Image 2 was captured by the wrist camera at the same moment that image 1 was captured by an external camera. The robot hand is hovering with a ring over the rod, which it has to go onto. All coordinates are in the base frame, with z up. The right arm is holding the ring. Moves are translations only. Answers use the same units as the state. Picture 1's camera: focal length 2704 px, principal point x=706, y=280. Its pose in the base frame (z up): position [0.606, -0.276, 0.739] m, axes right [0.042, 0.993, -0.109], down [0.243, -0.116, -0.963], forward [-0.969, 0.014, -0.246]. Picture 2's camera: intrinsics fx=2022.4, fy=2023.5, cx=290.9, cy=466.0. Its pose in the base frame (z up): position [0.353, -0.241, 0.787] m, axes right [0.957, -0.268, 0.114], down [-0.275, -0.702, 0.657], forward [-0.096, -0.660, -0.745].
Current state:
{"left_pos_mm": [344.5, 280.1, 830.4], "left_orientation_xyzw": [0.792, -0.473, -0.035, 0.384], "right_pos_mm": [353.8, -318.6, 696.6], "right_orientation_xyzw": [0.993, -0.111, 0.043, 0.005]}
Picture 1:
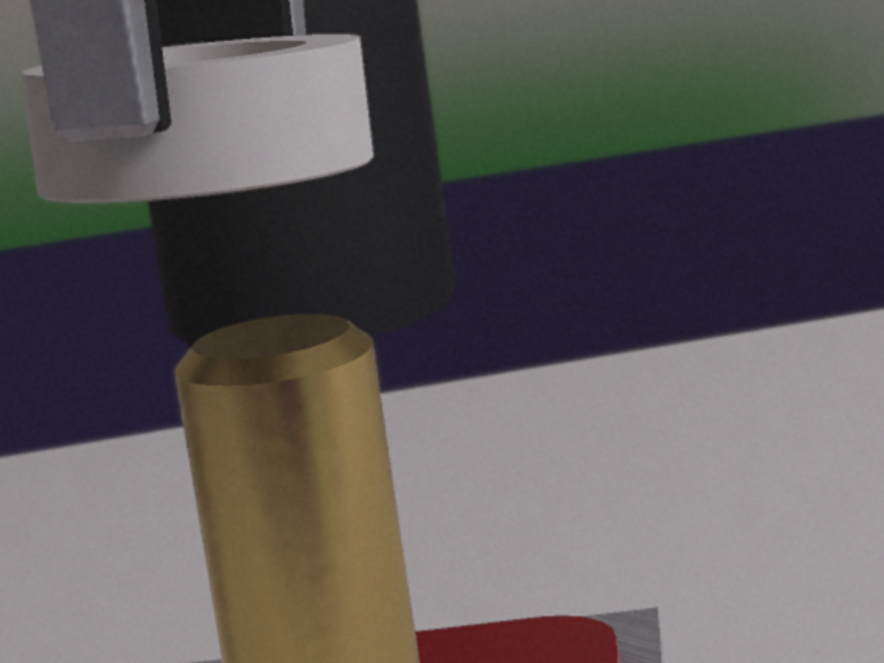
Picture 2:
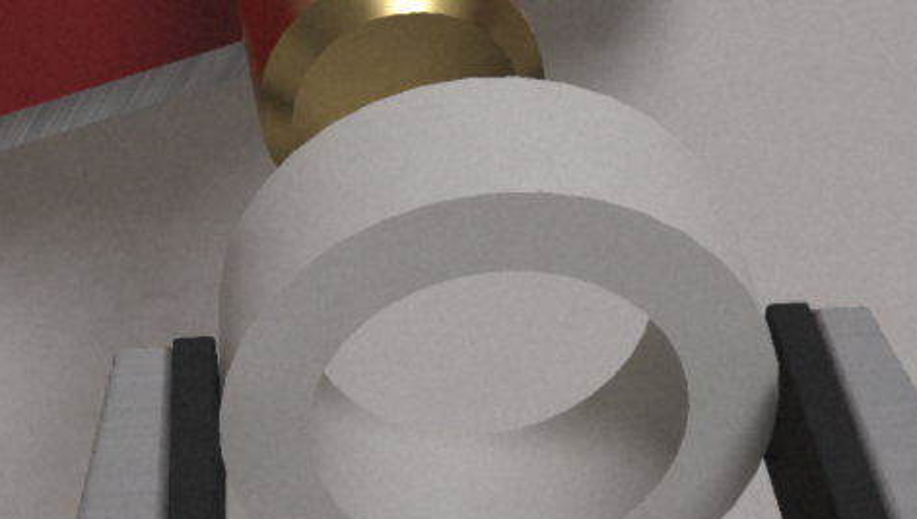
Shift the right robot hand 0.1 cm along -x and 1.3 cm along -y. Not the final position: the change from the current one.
[-1.0, -13.0, 0.0]
